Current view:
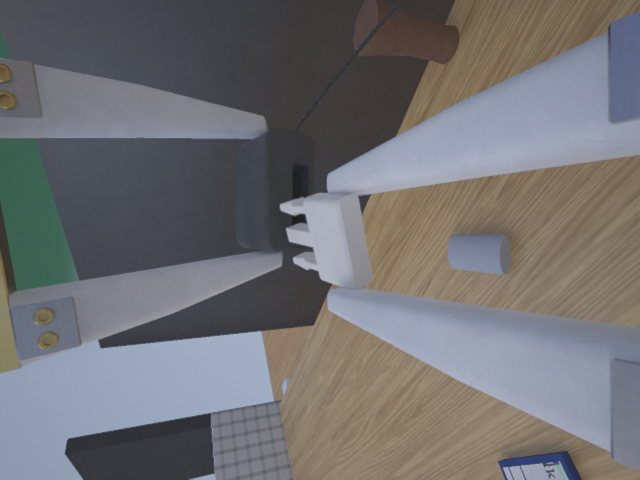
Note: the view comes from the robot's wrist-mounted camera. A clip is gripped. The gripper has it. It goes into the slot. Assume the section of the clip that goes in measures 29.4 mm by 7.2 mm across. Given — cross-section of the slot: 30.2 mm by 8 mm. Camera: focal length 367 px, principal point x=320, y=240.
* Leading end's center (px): x=294, y=232
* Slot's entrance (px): x=300, y=198
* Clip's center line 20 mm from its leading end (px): x=322, y=237
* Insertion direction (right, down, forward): [-0.53, -0.02, 0.85]
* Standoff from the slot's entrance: 1.9 mm
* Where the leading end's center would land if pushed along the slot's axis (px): x=292, y=232

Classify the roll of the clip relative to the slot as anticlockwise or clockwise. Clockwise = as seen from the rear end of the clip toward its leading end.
Anticlockwise

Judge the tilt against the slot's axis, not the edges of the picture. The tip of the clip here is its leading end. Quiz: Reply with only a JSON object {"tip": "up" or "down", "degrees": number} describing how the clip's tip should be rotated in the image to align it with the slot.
{"tip": "down", "degrees": 6}

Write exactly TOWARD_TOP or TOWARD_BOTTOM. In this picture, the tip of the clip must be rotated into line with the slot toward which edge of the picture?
TOWARD_BOTTOM

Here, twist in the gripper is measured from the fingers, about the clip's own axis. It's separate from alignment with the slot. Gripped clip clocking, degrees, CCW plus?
+20°

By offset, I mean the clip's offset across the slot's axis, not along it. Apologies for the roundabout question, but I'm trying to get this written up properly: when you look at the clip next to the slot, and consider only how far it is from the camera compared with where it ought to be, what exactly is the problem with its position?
It's too close to the camera

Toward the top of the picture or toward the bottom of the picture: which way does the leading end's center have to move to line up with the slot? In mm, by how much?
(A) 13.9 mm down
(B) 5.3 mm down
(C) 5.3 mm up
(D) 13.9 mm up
D

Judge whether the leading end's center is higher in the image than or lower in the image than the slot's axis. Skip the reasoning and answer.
Lower

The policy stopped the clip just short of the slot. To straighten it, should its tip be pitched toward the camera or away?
Its tip should be pitched away from the camera.

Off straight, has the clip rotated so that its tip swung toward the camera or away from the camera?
Toward the camera
